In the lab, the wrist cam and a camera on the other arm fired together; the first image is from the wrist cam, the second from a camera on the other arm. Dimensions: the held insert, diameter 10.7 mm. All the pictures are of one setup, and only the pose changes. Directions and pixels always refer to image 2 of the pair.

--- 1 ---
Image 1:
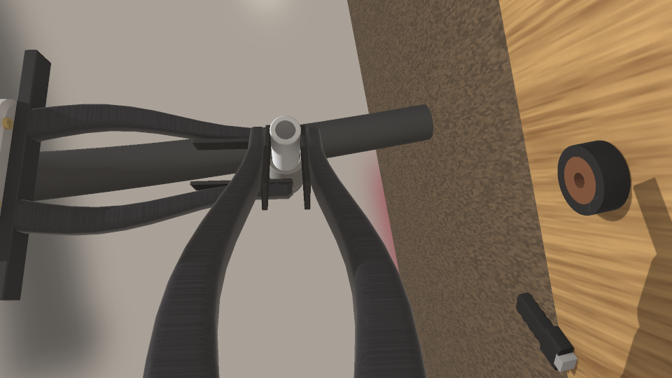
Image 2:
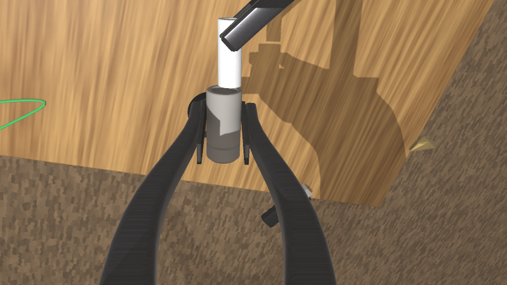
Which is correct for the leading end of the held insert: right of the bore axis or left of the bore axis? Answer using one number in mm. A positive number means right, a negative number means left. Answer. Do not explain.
2.4
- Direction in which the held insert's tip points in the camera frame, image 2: [-0.04, 0.90, 0.43]

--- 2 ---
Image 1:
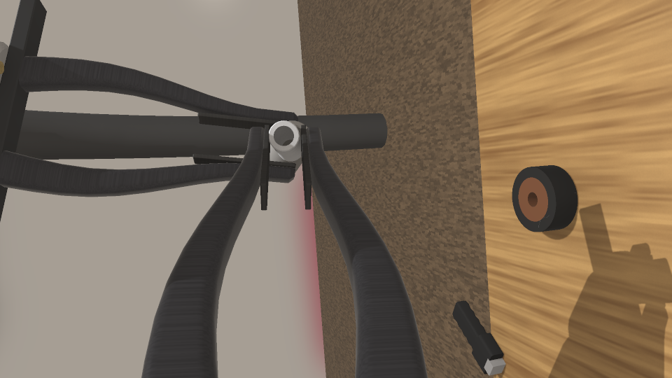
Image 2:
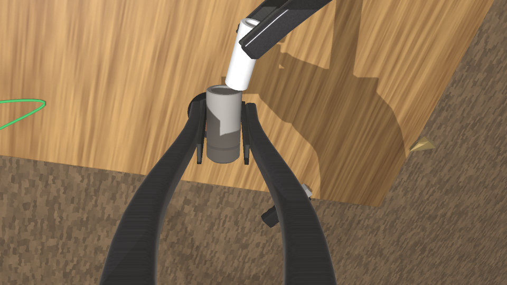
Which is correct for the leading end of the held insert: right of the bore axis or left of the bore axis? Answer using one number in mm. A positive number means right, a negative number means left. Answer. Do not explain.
5.5
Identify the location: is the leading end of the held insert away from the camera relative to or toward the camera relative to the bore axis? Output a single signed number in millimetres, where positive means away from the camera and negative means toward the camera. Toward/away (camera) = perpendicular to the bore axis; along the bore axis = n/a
-1.8
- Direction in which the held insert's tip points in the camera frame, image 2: [-0.27, 0.74, 0.61]

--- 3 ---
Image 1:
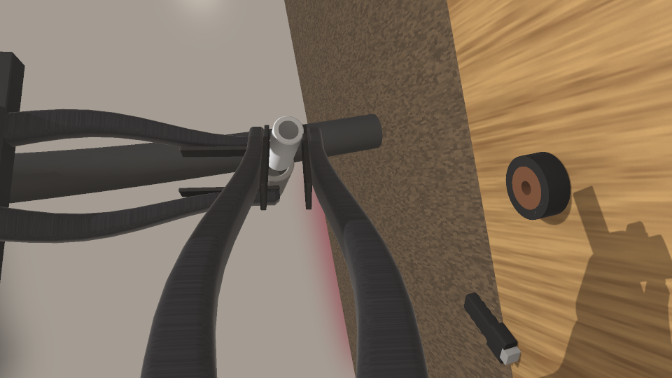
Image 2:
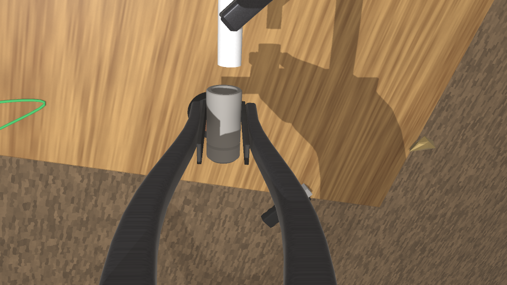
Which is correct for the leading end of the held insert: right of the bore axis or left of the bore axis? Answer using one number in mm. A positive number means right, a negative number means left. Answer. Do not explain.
2.1
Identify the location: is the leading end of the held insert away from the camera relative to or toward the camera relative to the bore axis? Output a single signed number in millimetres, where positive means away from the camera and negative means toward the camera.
0.3
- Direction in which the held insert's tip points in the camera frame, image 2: [-0.05, 0.90, 0.43]

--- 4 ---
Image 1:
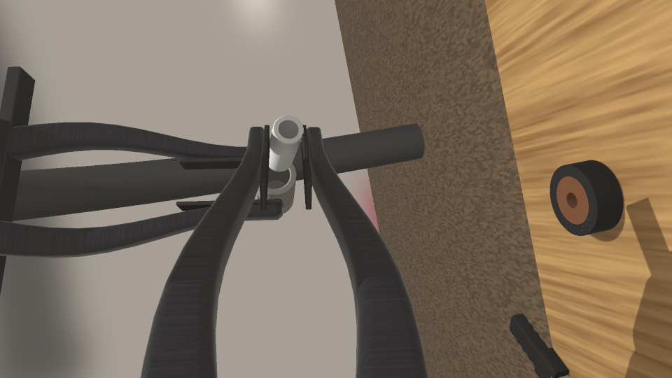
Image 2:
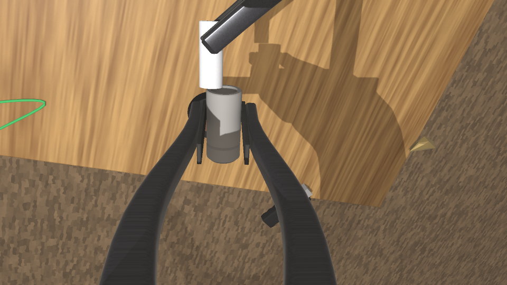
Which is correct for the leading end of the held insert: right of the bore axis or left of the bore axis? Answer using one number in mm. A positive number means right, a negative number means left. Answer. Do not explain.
-6.2
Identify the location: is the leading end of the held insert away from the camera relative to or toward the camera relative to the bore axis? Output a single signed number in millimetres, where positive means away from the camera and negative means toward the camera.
1.6
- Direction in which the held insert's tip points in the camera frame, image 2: [-0.05, 0.94, 0.33]
